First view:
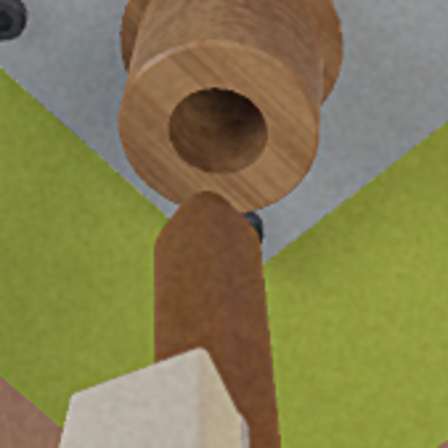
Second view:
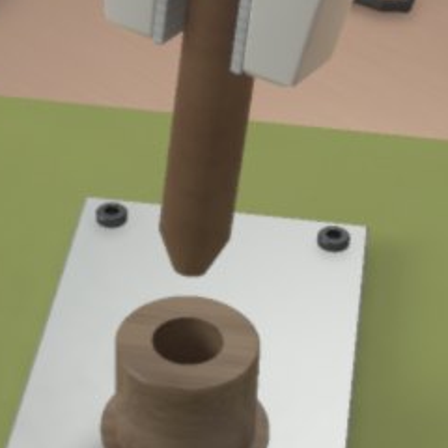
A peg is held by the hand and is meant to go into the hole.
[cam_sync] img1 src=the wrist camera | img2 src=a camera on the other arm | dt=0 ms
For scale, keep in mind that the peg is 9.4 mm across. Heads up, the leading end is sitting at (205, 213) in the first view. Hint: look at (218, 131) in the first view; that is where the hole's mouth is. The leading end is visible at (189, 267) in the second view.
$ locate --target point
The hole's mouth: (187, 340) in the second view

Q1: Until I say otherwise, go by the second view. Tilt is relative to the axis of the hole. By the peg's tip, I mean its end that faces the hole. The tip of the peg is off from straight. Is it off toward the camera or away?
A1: toward
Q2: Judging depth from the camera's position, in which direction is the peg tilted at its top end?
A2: Away from the camera's position
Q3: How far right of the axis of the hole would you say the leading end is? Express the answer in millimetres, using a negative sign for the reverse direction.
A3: 0.0
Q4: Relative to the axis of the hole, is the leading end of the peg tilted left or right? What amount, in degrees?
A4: left, 5°
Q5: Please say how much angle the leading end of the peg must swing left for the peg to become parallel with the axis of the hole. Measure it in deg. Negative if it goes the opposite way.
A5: -5
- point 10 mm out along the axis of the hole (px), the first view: (208, 194)
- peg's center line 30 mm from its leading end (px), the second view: (218, 62)
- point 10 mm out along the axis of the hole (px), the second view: (189, 283)
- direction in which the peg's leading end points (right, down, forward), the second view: [-0.10, 0.86, 0.50]
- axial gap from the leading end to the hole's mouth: 12.7 mm
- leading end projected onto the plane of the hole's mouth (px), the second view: (187, 340)
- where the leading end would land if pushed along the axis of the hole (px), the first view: (217, 131)
